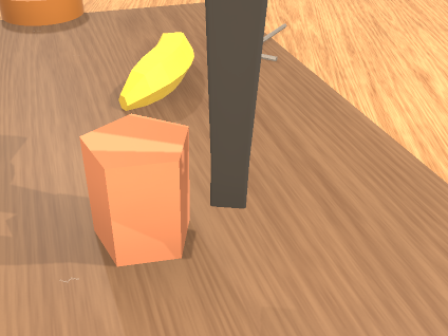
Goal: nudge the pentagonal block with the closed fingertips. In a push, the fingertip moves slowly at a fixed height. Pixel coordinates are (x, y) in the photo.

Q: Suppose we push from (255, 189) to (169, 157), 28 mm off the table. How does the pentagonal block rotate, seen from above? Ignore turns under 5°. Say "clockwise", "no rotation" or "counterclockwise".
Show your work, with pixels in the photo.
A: In the photo, it goes mostly left.
The center of mass is at (140, 190). Projected to the push's height, it's at (139, 174).
The push's line passes above the center of mass.
Pushing left, above the center of mass, turns it counterclockwise.
Answer: counterclockwise
